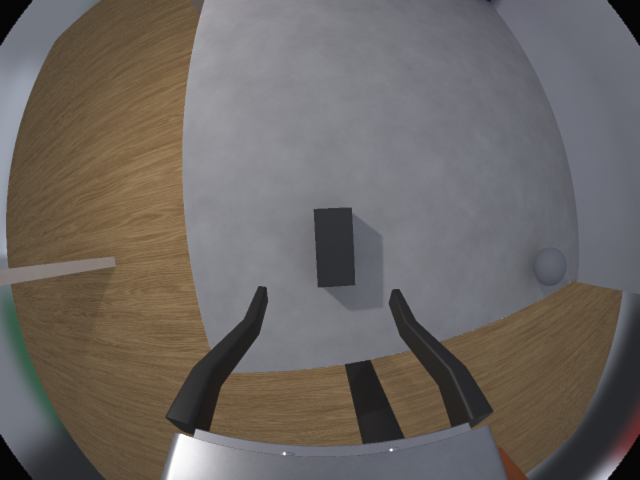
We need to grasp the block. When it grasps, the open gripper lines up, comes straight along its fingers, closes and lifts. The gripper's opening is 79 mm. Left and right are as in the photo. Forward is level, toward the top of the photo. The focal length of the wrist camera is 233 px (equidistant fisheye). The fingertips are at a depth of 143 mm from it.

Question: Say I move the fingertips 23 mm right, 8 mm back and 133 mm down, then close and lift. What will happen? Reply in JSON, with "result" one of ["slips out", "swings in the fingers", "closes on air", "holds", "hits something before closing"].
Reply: {"result": "holds"}

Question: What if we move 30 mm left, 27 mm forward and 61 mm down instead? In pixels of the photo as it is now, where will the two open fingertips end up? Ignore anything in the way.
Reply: (248, 246) and (336, 249)

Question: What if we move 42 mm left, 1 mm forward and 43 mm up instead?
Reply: (172, 307) and (329, 322)

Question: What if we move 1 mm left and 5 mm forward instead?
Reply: (266, 287) and (389, 290)

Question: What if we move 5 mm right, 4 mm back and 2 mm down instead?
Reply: (275, 299) and (396, 301)

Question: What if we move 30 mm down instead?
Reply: (275, 284) and (378, 287)

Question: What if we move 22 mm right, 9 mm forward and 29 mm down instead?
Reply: (304, 273) and (405, 275)

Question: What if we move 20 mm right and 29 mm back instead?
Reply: (300, 337) and (414, 334)
